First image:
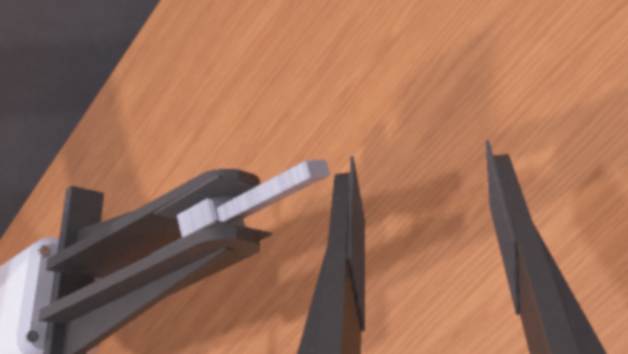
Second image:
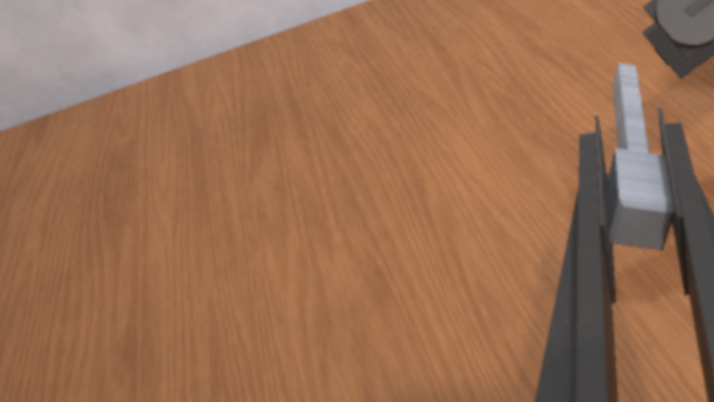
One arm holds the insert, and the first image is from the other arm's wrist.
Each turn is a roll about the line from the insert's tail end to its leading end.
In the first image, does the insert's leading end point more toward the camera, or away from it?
Toward

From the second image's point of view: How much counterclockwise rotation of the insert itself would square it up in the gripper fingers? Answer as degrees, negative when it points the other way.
18.3

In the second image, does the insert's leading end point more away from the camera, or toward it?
Away
